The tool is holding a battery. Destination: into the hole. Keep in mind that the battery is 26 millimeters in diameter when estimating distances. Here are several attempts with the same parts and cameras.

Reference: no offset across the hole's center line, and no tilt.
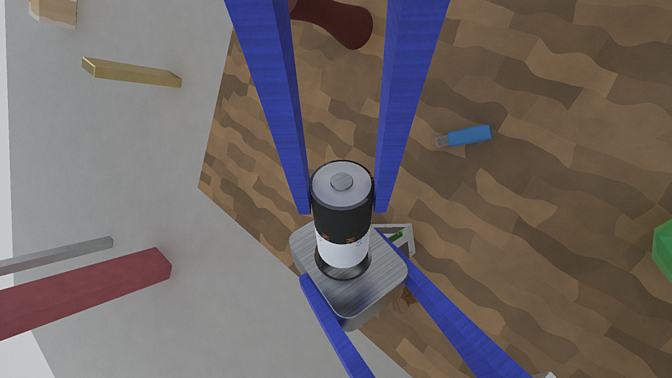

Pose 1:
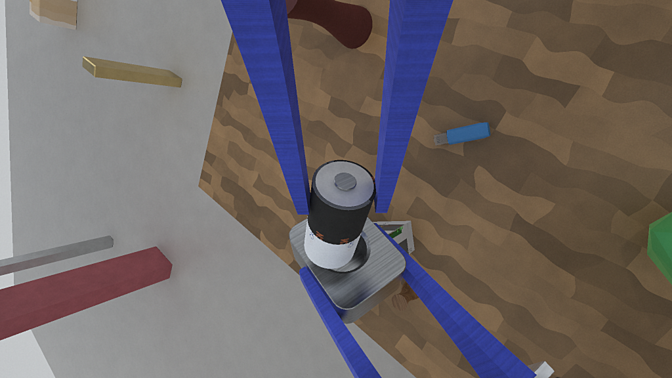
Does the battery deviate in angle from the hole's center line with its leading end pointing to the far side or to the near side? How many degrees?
0°

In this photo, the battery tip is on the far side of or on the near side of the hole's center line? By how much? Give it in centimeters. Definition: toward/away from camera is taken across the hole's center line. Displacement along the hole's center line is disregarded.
near side, 0.46 cm
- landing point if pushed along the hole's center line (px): (330, 255)
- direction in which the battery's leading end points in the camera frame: [-0.14, 0.63, 0.76]
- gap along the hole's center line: 1.07 cm

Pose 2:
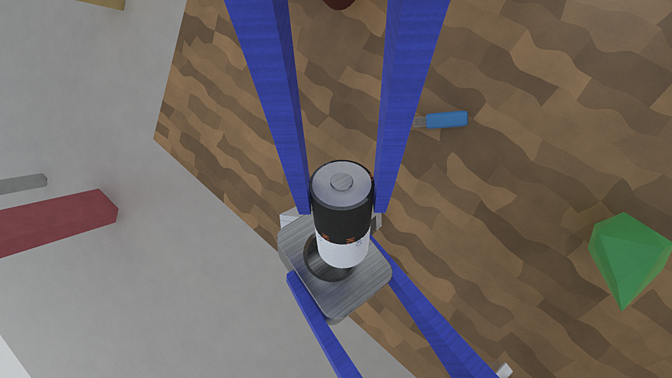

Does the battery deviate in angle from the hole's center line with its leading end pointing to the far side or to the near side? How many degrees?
near side, 6°

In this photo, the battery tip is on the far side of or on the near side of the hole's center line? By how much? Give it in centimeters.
far side, 0.16 cm
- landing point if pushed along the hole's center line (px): (339, 253)
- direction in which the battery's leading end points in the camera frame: [0.02, 0.63, 0.78]
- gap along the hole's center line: 1.36 cm
